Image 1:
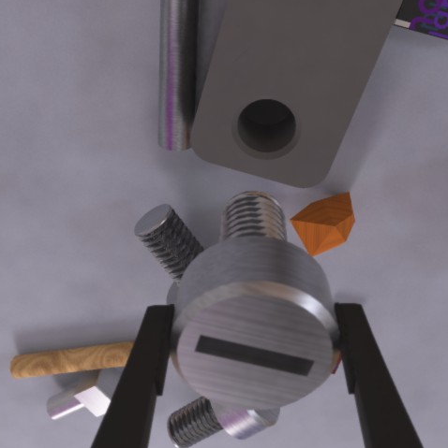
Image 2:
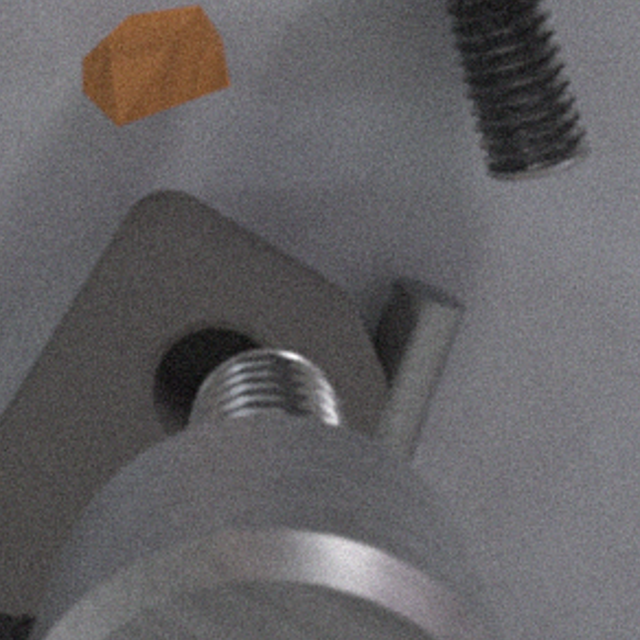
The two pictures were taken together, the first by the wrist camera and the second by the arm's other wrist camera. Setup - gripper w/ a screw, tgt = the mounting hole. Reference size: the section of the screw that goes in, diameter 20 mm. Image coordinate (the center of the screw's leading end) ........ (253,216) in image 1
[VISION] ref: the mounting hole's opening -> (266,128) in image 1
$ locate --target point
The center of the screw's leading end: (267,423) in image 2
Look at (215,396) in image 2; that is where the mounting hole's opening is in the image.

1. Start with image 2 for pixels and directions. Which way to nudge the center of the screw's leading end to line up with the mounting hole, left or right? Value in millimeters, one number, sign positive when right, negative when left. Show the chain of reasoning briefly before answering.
Tip at (267,423), mounting hole at (215,396)
Gap along the axis ≈ 37.2 mm
Pushed straight in, it lands at (257,322)
Its miss has a component of 44.1 px right
Scale that way ≈ 6.02 px/mm
Offset = 44.1 / 6.02 = 7.3 mm
=> -7.3
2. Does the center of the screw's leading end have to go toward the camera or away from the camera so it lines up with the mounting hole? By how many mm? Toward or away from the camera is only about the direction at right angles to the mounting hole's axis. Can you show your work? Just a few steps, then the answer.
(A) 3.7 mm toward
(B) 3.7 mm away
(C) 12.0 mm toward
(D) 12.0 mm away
Image 2: tip at (267,423), mounting hole at (215,396)
Image 1: tip at (253,216), mounting hole at (266,128)
Let g be the gap along the axis, d the offset away from image 2's camera, and s the offset to the right in image 2
s ≈ 7.3 mm
In image 2 it looks 3.1 mm out along the axis: 0.39 g + 0.92 d - 0.05 s = 3.1
In image 1 it looks 27.7 mm out along the axis: 0.41 g - 0.87 d + 0.27 s = 27.7
Solving: g = 37.2 mm, d = -12.0 mm
=> D
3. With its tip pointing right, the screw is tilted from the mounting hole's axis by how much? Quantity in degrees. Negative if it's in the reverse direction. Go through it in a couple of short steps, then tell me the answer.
Tip at (267,423)
30 mm back along its center line: (268,573)
If it were straight, that would be at (282,567)
The difference has a component of 14.5 px left
At about 10.68 px/mm, that's 14.5 / 10.68 = 1.4 mm
Its tail end leans asin(1.4 / 30) = 3° that way, so its tip points right
=> 3
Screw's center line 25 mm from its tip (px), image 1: (253,265)
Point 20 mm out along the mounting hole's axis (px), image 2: (214,455)
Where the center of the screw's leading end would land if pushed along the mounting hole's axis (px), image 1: (256,161)
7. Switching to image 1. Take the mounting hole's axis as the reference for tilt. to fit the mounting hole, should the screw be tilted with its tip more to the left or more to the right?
right
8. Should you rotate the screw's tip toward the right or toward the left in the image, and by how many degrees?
Toward the right, 2°
